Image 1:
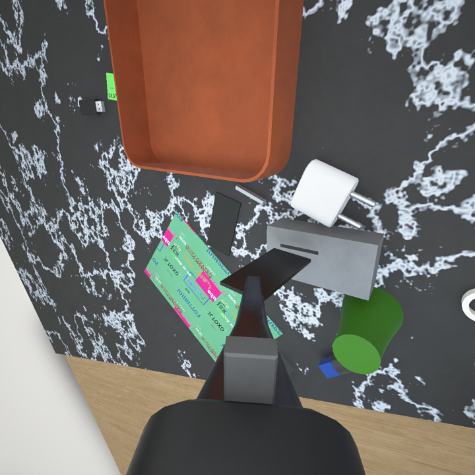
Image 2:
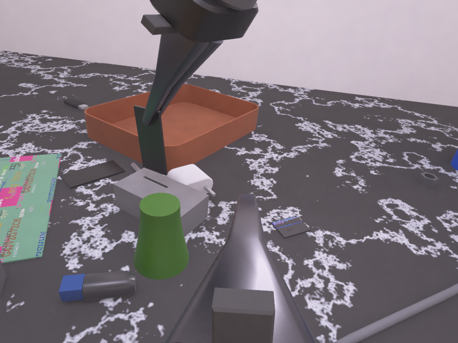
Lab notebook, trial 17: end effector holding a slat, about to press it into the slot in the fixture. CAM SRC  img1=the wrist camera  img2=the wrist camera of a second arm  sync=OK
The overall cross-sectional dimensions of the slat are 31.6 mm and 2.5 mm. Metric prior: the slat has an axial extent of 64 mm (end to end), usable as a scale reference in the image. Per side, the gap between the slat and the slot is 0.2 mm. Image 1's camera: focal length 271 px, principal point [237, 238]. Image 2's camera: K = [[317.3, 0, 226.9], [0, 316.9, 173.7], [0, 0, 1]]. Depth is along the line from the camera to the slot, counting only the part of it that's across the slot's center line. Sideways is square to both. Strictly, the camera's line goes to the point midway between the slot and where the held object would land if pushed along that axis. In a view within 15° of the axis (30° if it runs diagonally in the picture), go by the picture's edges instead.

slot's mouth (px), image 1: [298, 249]
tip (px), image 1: [291, 254]
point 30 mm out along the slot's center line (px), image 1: [282, 262]
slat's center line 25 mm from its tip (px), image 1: [274, 267]
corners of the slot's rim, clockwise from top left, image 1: [280, 243], [318, 251], [318, 255], [280, 246]
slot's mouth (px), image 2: [155, 181]
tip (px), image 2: [155, 170]
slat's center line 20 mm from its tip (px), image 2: [152, 152]
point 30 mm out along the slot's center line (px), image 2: [154, 155]
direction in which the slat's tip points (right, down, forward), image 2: [0.00, 0.87, 0.50]
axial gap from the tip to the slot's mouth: 12.9 mm
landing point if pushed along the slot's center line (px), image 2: [155, 181]
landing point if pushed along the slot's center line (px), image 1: [298, 248]
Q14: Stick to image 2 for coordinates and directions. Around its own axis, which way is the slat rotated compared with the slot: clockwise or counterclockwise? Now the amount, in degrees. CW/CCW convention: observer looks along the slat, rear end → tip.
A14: 2° clockwise
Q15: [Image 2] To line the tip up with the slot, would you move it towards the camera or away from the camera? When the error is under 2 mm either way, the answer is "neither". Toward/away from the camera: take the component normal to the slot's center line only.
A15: neither
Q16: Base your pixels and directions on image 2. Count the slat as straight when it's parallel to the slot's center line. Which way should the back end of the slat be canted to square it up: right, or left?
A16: It should be canted right.
